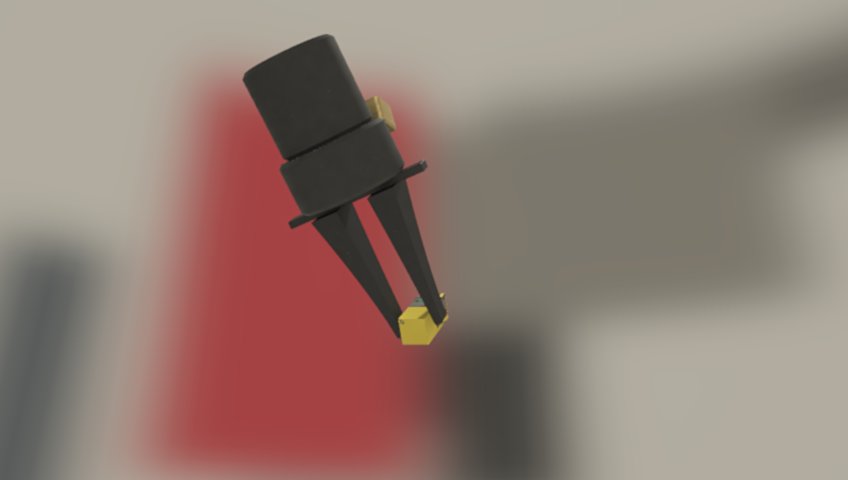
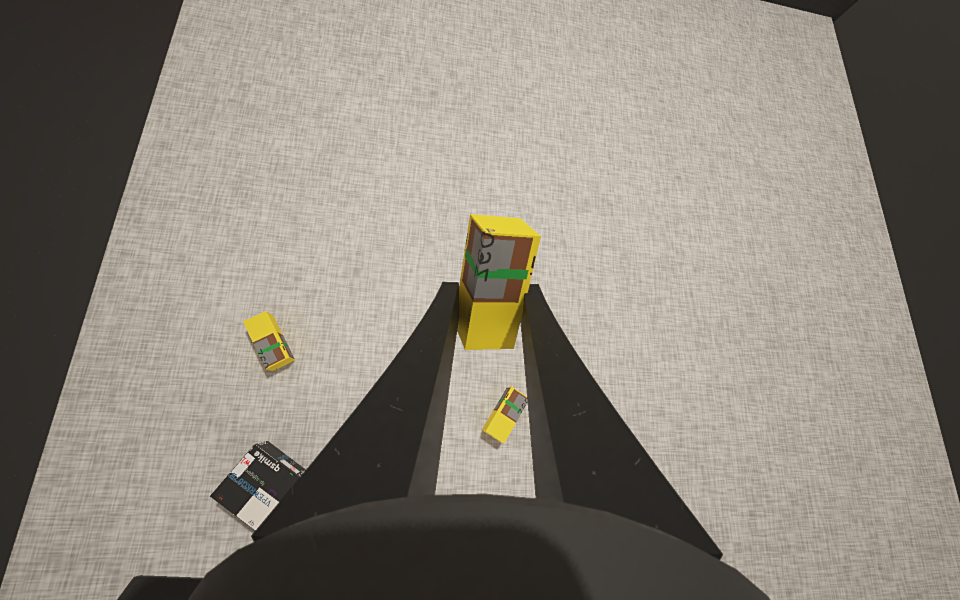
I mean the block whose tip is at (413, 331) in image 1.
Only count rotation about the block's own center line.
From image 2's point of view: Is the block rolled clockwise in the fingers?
no
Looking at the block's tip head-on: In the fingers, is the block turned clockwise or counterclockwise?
clockwise
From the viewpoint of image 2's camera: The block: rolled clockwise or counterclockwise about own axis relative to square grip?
counterclockwise
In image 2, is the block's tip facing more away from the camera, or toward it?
away
